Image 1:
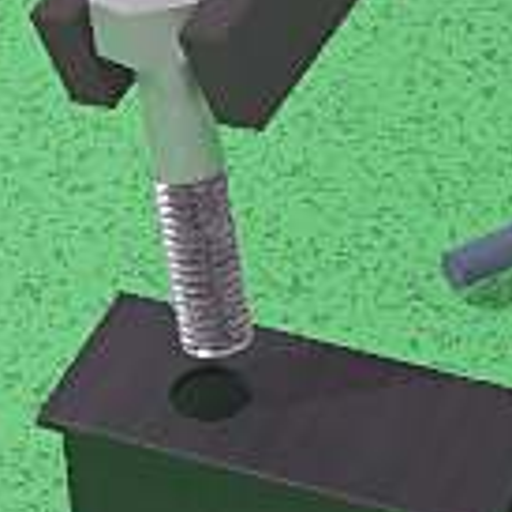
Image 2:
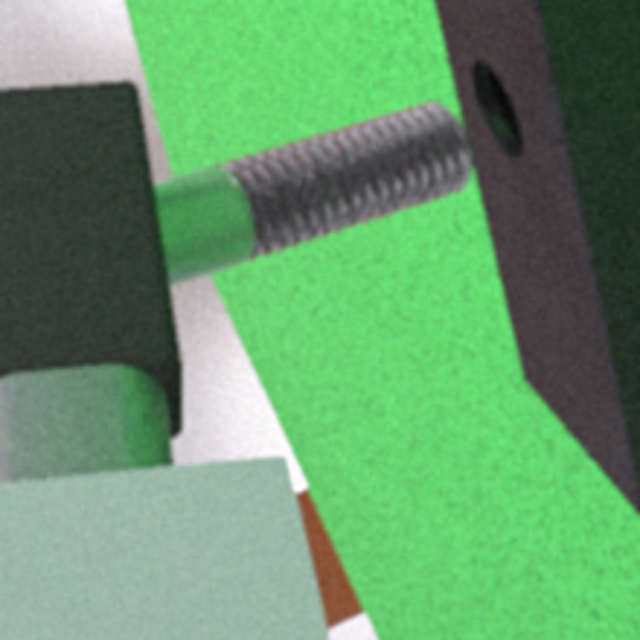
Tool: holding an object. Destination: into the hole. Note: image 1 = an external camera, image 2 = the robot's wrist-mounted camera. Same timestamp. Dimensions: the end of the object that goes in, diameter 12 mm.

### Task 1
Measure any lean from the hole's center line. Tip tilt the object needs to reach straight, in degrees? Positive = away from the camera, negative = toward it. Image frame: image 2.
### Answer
-16°
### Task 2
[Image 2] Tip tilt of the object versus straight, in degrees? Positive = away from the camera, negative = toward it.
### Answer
+16°
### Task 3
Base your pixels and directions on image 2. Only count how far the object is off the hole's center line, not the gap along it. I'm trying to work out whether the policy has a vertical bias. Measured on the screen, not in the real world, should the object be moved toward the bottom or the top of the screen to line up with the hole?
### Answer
Top
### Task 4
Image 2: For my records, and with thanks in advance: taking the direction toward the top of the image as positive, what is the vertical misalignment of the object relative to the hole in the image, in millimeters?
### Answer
-1.9 mm
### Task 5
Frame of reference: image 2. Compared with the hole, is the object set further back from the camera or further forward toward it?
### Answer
Further forward
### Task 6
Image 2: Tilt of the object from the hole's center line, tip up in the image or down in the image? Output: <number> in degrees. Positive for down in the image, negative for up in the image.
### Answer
4
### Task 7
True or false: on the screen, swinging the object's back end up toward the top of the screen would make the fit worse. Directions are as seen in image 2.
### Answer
True
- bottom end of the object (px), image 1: (218, 342)
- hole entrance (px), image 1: (211, 393)
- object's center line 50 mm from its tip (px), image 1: (168, 51)
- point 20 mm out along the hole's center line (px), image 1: (204, 298)
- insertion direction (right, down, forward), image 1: [0.03, 0.72, 0.69]
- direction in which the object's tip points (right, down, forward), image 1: [0.14, 0.87, 0.48]
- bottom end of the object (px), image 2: (445, 146)
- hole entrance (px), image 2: (496, 109)
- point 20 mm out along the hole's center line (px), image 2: (354, 166)
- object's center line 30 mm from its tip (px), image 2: (232, 212)
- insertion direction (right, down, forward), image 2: [0.92, -0.34, 0.18]
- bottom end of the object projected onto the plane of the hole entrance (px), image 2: (507, 121)
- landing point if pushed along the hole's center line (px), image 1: (220, 382)
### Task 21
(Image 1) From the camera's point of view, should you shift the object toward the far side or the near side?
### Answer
The near side
